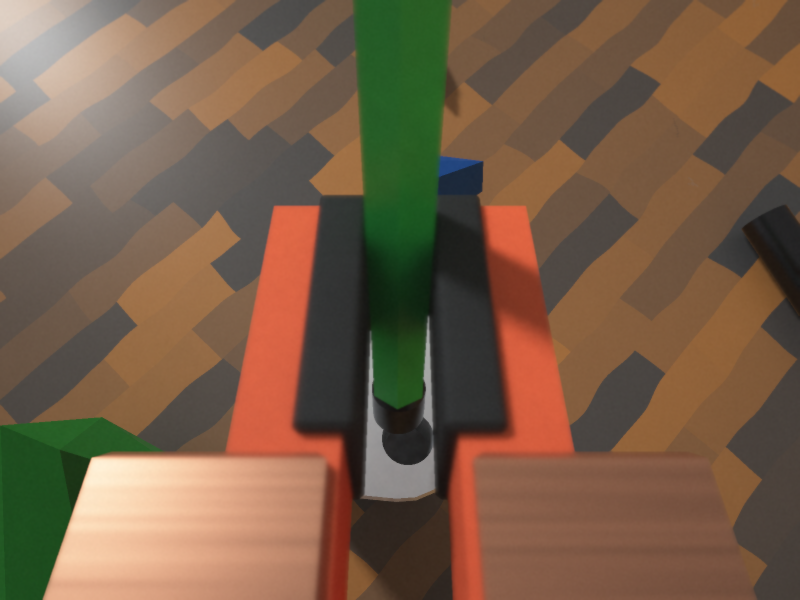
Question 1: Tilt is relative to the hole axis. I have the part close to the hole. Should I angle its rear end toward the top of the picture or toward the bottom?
Bottom

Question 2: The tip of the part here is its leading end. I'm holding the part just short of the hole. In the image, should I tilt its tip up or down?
Up

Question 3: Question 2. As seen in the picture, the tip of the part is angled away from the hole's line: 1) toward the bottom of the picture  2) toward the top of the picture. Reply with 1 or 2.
1

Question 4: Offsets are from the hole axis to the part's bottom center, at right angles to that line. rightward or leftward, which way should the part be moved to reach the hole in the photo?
rightward

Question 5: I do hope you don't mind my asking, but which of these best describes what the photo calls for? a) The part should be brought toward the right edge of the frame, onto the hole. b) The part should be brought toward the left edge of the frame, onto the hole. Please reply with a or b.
a

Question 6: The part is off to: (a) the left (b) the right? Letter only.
a

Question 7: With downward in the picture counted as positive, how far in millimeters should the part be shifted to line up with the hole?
+3.2 mm
